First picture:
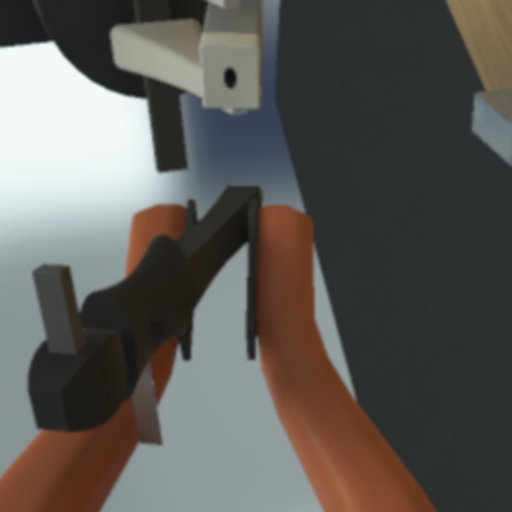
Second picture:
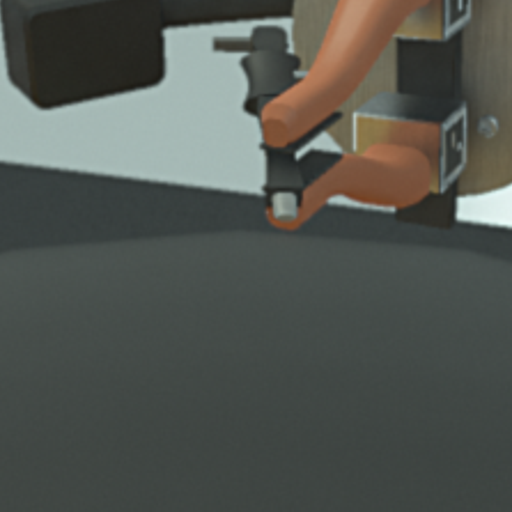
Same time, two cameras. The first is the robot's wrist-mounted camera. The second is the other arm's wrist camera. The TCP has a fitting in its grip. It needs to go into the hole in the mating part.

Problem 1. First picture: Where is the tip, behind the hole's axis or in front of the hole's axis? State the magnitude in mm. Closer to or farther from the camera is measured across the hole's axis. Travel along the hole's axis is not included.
in front, 6.7 mm
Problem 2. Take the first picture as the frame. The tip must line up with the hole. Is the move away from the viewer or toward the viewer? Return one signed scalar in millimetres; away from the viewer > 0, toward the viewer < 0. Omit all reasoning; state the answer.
+6.7
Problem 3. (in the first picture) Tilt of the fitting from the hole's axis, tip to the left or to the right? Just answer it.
right
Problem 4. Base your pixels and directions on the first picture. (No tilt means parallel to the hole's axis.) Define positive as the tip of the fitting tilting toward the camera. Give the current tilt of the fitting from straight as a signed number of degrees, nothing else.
-9
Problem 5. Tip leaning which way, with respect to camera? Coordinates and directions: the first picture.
Away from the camera.
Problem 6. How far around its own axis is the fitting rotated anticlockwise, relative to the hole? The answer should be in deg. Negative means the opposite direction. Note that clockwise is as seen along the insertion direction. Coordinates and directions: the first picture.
+6
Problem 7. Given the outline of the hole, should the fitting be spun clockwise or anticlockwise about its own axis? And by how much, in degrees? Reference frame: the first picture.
clockwise, 6 deg
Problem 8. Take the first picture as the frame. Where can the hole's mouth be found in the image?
(230, 78)
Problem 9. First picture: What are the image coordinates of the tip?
(257, 195)
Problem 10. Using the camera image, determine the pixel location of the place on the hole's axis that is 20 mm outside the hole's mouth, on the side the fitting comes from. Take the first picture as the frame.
(225, 118)
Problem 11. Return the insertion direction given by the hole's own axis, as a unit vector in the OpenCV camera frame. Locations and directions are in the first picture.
[-0.06, -0.62, 0.78]
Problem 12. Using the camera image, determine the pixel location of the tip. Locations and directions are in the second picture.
(286, 218)
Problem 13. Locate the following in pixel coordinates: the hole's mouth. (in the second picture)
(267, 358)
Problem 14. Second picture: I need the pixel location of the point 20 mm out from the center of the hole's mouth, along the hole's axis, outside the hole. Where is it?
(287, 287)
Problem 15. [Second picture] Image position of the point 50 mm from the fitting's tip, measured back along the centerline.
(270, 63)
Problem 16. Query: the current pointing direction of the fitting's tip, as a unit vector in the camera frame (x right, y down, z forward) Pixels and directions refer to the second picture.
[0.04, 0.69, -0.73]
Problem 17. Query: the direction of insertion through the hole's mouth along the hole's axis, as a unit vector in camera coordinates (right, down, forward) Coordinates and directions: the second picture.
[-0.17, 0.46, -0.87]
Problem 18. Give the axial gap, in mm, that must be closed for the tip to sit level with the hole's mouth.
60.2 mm
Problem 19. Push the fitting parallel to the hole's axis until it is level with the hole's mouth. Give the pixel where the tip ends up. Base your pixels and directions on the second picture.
(225, 404)
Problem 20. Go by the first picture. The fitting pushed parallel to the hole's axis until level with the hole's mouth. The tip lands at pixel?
(264, 51)
